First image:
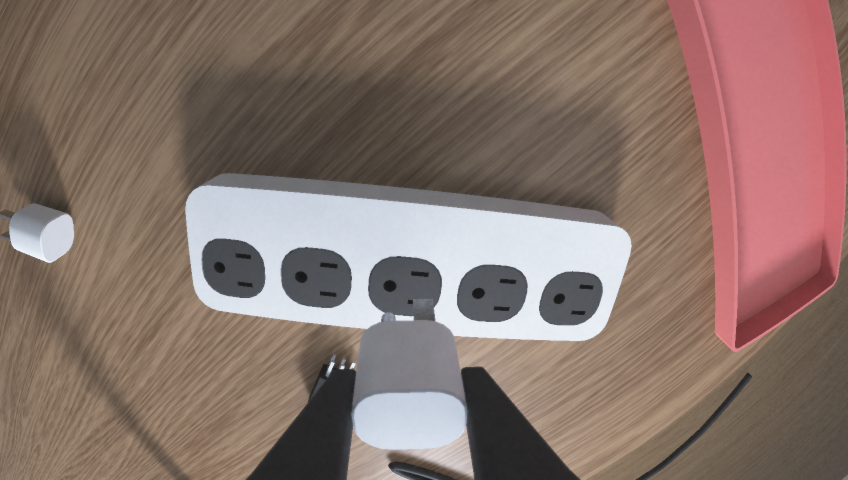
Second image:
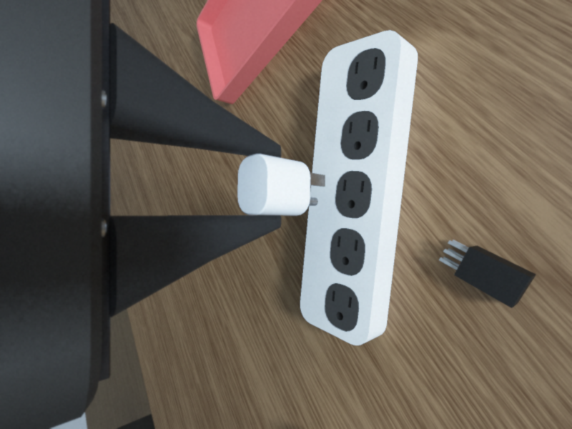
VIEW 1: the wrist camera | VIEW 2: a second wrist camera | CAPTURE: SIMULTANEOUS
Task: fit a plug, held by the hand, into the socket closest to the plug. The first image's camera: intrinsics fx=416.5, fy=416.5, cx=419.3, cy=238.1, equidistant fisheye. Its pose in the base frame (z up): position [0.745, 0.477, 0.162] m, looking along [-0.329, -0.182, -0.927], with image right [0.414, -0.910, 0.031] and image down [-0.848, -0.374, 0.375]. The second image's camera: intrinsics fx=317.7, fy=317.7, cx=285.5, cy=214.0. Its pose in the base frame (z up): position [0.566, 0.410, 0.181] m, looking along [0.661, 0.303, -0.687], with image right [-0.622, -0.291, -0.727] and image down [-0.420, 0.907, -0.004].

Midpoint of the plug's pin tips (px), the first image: (406, 317)
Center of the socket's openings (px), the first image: (404, 287)
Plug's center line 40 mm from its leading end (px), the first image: (409, 408)
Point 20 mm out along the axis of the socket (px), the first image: (404, 315)
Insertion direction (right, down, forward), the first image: [-0.03, -0.37, 0.93]
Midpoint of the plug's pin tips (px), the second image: (315, 191)
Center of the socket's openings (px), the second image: (352, 194)
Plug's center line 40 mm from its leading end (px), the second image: (260, 185)
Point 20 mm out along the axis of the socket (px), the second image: (331, 192)
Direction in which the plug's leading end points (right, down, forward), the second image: [0.70, 0.01, 0.71]
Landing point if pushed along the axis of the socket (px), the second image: (346, 193)
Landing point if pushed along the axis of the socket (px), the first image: (406, 276)
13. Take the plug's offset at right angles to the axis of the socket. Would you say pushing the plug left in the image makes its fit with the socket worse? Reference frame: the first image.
No
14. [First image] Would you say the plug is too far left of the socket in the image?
No
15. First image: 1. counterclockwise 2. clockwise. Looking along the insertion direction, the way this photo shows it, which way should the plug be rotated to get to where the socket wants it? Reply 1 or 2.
2
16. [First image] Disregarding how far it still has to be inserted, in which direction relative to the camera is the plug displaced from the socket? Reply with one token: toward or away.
toward
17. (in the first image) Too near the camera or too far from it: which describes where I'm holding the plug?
Too near the camera.
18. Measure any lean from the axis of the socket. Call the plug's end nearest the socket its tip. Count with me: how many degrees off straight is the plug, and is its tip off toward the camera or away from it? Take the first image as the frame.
2 degrees, toward the camera.
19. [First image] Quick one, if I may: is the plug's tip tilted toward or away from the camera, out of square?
Toward
